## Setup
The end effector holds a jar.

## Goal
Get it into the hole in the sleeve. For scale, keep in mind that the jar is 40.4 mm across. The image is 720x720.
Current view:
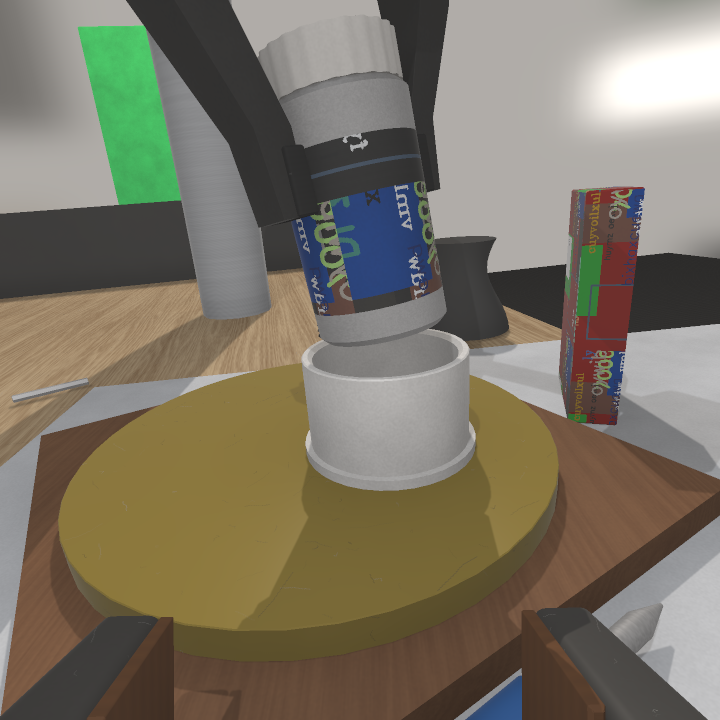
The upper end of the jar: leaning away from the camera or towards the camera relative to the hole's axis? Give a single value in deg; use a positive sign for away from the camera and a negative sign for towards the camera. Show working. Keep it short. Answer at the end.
If it were straight, the jar would be seen about 75° from end-on
It's seen about 77° from end-on
Its upper end leans 77 - 75 = 2° away from the camera, so its leading end points towards the camera
So: 2

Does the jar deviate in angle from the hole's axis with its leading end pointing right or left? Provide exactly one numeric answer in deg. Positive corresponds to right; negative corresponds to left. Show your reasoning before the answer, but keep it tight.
Leading end at (383, 327)
50 mm back along its center line: (348, 161)
If it were straight, that would be at (373, 156)
The difference has a component of 25.5 px left
At about 3.52 px/mm, that's 25.5 / 3.52 = 7.2 mm
Its upper end leans asin(7.2 / 50) = 8° that way, so its leading end points right
So: 8
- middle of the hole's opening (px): (384, 348)
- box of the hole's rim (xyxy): [311, 329, 458, 375]
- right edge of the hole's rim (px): (457, 344)
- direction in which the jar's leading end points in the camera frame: [0.22, 0.94, 0.28]
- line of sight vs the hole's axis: 72°
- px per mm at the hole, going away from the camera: 1.0
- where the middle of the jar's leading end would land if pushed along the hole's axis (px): (384, 345)
